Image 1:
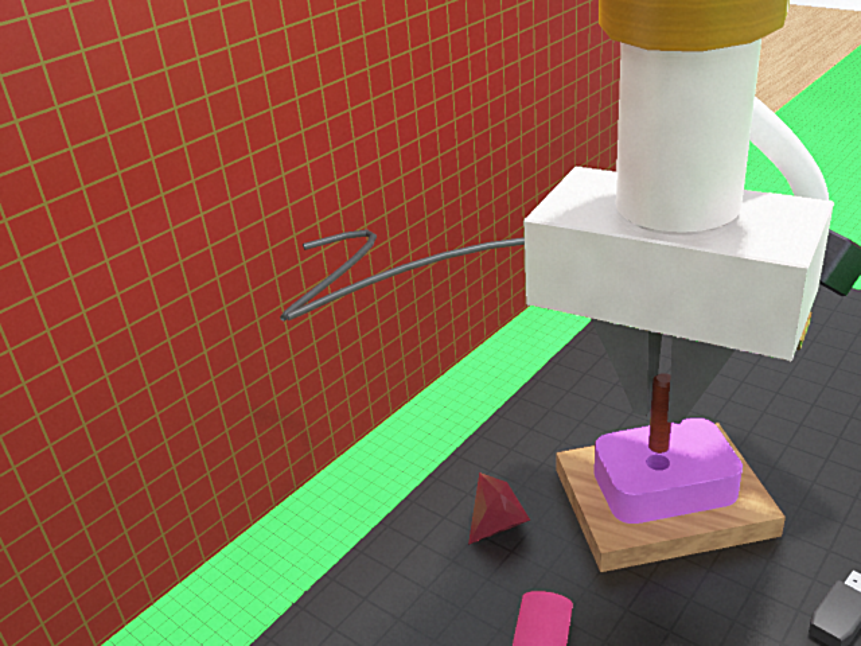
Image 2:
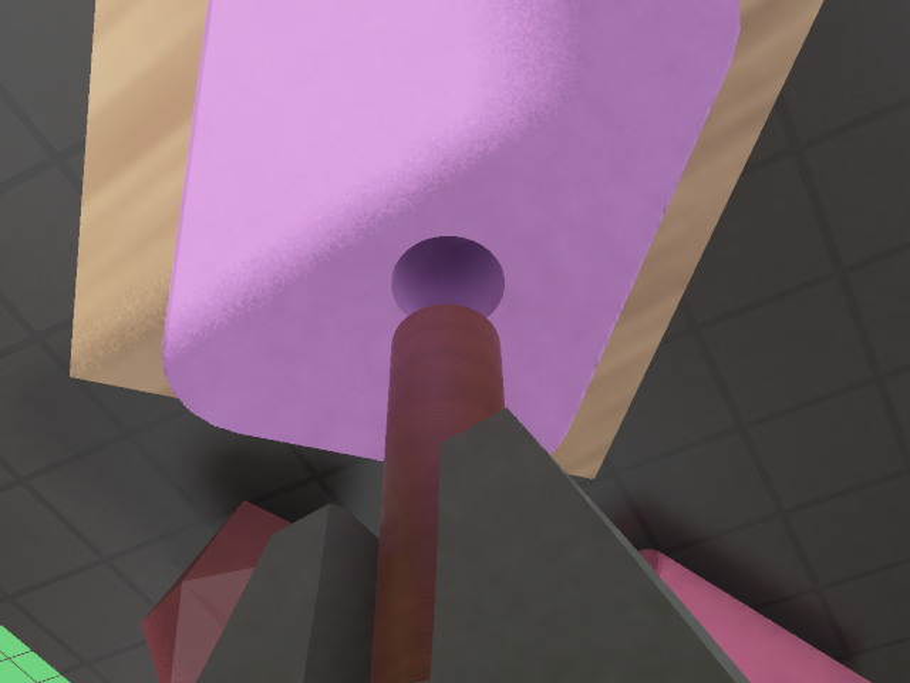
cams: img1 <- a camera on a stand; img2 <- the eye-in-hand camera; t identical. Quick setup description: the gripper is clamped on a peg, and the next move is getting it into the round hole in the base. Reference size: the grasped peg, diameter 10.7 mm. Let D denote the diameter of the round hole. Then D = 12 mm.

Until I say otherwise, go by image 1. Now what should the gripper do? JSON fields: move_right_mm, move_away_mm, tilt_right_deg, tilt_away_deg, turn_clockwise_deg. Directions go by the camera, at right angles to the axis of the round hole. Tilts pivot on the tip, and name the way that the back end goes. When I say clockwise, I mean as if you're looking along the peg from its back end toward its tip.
{"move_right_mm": 0.3, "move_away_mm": -0.1, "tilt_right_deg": 0, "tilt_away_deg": 0, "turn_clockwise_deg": 0}
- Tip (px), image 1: (658, 448)
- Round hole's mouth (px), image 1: (658, 462)
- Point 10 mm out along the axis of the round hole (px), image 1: (659, 447)
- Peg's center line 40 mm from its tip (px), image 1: (663, 385)
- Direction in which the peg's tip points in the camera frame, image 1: [0.07, 0.83, 0.55]
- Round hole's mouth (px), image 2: (447, 284)
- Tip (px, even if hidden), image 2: (445, 339)
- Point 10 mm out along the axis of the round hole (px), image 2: (448, 341)
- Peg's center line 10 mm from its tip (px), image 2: (446, 404)
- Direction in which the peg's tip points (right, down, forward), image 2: [-0.01, -0.60, 0.80]
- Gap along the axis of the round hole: 9 mm
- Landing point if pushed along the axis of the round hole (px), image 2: (446, 285)
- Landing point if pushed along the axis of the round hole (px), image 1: (657, 462)
